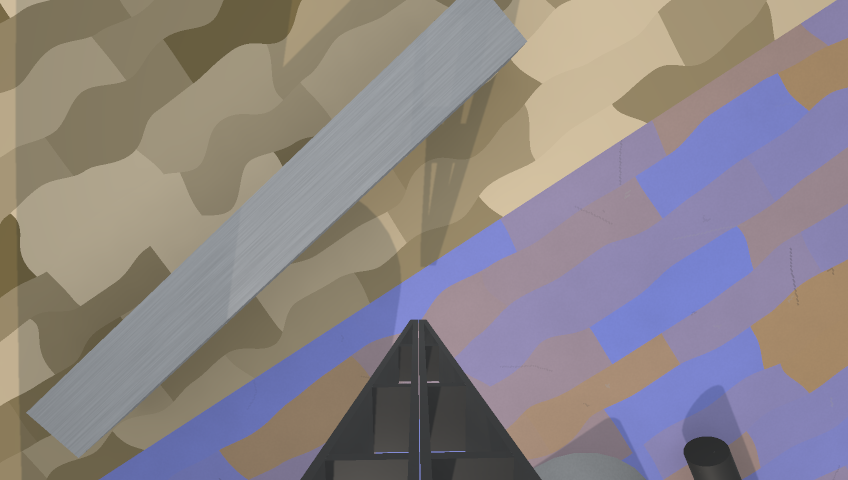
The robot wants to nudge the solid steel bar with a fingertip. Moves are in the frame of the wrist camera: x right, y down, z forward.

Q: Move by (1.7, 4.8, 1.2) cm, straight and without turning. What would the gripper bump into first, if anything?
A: Nothing

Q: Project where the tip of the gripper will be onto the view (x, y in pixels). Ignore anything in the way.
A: (464, 448)

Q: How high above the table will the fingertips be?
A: 1.2 cm
